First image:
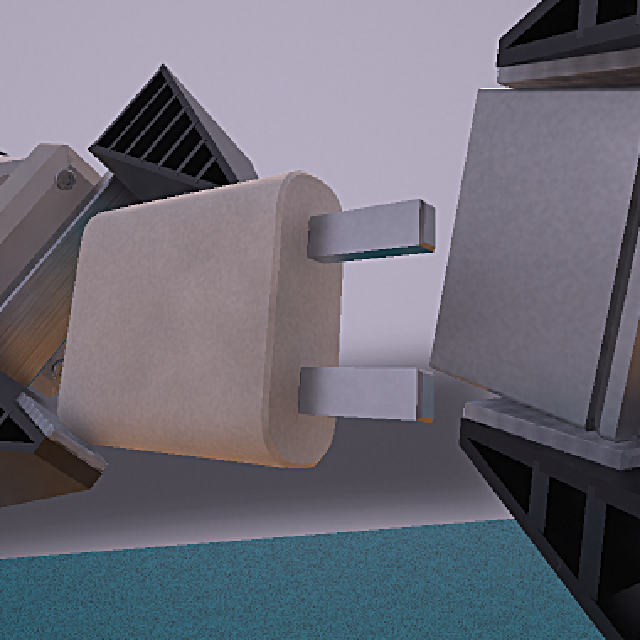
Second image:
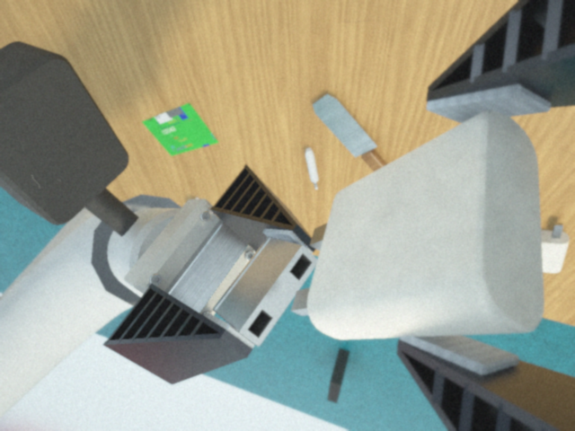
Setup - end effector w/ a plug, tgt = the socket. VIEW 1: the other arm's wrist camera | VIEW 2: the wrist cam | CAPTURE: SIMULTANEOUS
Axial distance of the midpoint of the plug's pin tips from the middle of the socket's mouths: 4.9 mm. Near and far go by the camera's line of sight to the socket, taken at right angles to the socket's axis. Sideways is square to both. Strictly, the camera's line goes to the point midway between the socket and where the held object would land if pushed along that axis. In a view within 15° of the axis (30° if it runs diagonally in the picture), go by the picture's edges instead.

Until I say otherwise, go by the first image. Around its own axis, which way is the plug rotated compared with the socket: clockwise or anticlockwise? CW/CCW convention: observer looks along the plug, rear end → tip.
anticlockwise
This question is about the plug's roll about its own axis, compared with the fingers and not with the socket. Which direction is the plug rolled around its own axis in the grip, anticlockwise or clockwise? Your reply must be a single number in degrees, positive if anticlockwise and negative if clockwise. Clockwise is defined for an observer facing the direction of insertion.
-24
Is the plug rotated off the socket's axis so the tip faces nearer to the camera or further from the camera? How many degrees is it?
further, 12 degrees
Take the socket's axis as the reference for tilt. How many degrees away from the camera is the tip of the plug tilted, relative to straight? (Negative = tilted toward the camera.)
12°
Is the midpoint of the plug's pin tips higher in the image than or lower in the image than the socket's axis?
lower
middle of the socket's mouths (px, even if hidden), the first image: [477, 233]
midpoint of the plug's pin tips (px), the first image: [429, 307]
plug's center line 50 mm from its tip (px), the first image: [162, 321]
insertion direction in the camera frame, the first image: [0.56, 0.16, -0.81]
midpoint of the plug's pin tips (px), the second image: [307, 270]
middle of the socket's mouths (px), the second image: [281, 294]
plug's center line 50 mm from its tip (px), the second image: [439, 229]
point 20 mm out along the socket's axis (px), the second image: [318, 314]
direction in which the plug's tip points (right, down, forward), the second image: [-0.50, 0.29, 0.81]
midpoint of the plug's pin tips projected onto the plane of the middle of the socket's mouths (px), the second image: [298, 267]
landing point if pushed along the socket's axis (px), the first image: [459, 317]
